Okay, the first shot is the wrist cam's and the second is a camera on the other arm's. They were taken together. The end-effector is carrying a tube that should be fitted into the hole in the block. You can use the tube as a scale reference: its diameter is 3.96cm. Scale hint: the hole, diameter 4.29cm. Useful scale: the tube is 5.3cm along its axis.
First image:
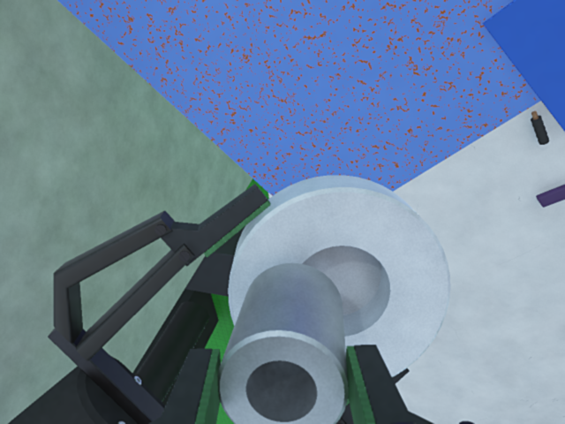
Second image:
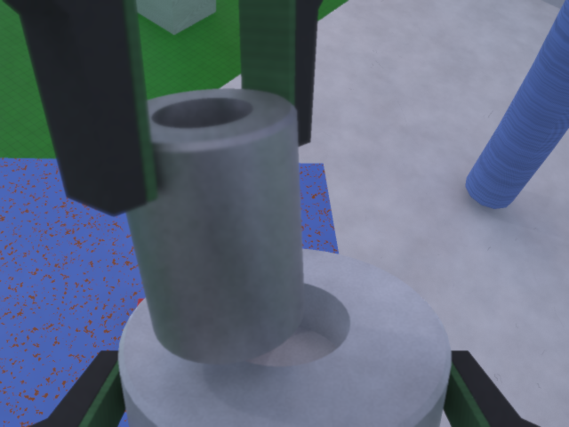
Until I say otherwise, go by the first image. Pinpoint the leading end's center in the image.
(293, 308)

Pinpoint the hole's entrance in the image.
(340, 292)

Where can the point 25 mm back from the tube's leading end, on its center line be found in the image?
(288, 342)

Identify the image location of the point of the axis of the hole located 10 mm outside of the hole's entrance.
(343, 303)

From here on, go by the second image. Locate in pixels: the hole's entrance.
(279, 317)

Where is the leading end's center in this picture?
(229, 307)

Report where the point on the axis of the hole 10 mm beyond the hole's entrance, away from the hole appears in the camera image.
(279, 290)

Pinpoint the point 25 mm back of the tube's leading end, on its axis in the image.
(218, 225)

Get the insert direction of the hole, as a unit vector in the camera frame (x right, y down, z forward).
[-0.01, 0.91, 0.41]

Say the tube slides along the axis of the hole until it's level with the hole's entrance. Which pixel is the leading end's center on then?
(231, 353)

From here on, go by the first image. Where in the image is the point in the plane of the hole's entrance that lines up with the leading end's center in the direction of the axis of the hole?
(292, 292)

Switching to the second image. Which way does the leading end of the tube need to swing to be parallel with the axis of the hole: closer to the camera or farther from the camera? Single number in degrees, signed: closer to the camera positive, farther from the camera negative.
4

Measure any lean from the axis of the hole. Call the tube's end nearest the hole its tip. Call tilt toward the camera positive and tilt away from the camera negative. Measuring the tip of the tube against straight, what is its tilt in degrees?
-4°

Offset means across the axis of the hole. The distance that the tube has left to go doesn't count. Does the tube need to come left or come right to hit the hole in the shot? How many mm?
Right, 14 mm

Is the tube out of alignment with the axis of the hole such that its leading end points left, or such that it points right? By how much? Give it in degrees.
4 degrees right

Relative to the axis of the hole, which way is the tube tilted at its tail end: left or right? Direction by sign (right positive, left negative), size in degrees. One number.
-4

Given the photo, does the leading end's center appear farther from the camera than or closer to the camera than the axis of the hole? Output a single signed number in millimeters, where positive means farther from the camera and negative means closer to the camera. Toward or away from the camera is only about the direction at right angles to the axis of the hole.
-15

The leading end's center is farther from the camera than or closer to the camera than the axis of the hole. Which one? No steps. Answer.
closer
